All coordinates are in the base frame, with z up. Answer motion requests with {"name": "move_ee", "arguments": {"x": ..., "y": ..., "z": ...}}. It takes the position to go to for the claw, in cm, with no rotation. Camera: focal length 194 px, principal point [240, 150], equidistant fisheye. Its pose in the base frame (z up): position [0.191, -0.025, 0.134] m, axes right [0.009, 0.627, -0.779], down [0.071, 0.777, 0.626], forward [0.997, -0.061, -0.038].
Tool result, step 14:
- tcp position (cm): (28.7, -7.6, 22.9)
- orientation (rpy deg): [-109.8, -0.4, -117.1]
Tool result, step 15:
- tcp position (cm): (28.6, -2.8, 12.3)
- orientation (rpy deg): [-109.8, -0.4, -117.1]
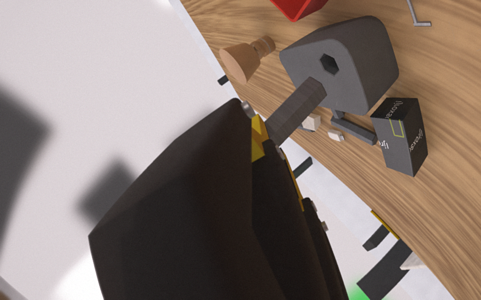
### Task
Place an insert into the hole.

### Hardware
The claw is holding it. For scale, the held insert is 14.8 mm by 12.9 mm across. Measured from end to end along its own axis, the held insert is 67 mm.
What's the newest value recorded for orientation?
[-109.8, -0.4, -117.1]

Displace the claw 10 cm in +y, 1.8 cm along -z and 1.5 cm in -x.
{"name": "move_ee", "arguments": {"x": 27.1, "y": 7.2, "z": 10.5}}

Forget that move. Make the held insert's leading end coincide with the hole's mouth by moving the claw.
{"name": "move_ee", "arguments": {"x": 30.2, "y": -3.5, "z": 9.4}}

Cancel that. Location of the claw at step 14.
(28.7, -7.6, 22.9)
